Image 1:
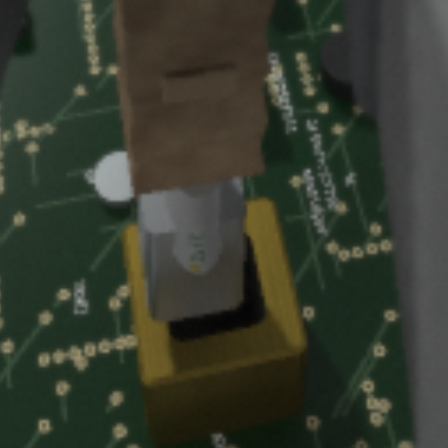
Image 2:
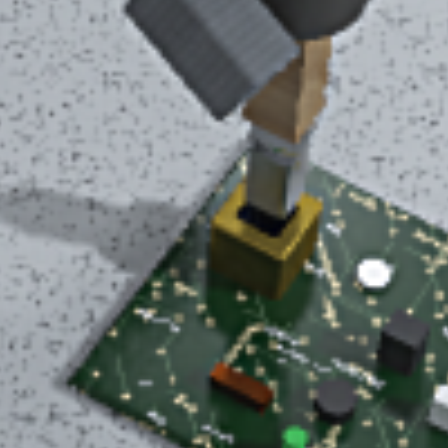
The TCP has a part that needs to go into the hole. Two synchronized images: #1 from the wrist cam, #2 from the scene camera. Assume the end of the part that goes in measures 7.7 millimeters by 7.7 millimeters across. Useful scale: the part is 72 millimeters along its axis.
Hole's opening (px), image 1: (211, 284)
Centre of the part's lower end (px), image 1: (190, 271)
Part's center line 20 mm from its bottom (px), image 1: (188, 135)
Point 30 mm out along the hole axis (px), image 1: (198, 76)
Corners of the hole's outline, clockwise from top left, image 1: (155, 247), (249, 228), (269, 322), (170, 344)
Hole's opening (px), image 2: (267, 211)
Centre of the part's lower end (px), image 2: (274, 194)
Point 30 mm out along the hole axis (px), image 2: (282, 90)
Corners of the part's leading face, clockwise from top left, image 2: (266, 167), (307, 188), (282, 221), (241, 199)
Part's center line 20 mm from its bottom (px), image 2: (282, 117)
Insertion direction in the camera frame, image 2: [-0.08, 0.55, 0.83]
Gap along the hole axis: 2.8 mm
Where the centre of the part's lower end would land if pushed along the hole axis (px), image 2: (273, 204)
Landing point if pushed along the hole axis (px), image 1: (191, 287)
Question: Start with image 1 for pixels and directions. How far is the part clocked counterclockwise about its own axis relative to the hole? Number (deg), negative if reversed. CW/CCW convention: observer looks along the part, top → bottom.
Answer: -1
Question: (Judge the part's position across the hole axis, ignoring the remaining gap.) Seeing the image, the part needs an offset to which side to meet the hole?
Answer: The right
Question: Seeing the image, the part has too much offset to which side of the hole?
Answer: The left
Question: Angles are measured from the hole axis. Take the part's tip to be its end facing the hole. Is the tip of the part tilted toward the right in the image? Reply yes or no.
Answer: no
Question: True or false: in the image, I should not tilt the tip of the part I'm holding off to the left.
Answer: True
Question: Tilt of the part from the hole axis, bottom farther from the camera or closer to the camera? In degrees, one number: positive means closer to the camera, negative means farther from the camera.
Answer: 0
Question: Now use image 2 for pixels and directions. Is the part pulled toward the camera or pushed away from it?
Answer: pushed
